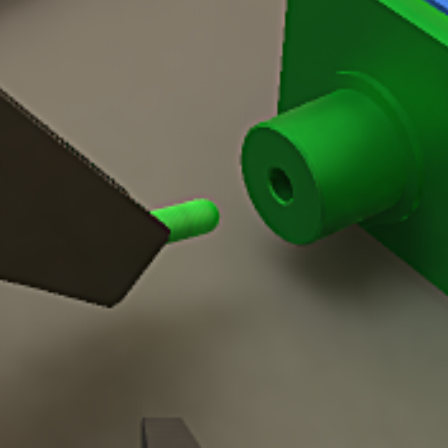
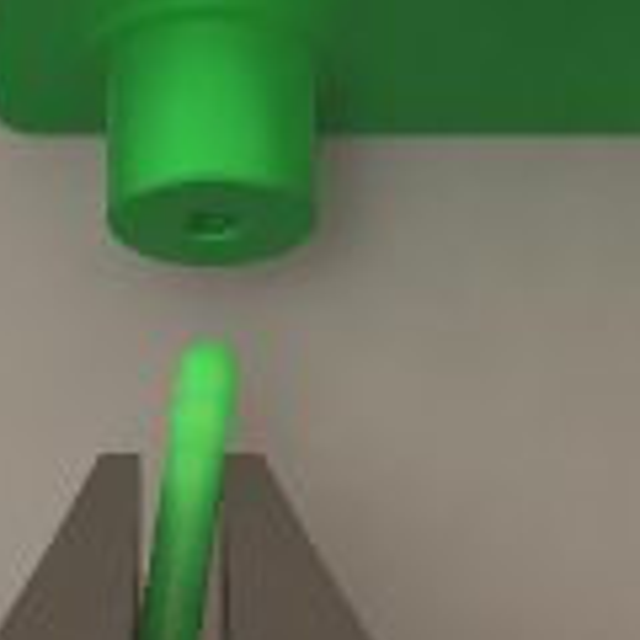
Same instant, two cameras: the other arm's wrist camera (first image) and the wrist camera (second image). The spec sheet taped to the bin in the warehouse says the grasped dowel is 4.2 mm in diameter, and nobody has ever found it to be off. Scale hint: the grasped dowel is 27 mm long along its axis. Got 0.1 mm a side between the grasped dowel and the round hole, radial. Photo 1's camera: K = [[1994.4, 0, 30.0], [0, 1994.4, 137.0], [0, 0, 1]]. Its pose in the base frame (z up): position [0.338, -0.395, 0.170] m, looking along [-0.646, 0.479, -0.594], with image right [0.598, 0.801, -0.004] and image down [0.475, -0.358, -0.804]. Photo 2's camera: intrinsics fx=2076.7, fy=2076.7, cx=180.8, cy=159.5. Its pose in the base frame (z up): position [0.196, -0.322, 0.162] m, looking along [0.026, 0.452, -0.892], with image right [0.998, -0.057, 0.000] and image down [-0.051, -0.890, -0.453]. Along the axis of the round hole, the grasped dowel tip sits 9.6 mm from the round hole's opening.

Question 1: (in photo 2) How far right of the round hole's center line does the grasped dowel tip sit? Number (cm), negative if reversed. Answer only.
0.00

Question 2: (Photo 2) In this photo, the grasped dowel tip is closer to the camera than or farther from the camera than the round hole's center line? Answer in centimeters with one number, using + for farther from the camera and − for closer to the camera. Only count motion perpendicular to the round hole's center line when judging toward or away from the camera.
0.00

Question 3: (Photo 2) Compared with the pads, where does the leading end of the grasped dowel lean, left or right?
right

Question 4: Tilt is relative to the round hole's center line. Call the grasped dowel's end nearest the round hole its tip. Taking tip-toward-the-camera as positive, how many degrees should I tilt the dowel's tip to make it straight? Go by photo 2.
3 degrees

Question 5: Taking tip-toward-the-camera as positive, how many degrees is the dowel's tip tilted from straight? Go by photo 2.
-3 degrees

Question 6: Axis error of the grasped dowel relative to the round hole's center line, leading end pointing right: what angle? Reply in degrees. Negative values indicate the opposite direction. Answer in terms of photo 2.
+8

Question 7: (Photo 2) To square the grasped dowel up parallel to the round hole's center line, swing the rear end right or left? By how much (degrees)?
8 degrees right
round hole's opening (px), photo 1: (279, 185)
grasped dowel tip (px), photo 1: (217, 212)
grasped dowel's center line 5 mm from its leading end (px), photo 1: (180, 222)
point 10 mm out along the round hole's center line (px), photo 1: (214, 214)
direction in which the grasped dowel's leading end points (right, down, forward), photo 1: [0.90, -0.21, 0.37]
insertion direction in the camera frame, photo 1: [0.83, -0.33, 0.44]
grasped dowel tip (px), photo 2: (213, 345)
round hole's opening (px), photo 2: (212, 225)
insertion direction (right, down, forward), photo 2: [0.00, -0.89, 0.45]
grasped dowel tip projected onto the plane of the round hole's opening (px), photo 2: (212, 225)
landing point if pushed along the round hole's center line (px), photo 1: (279, 185)
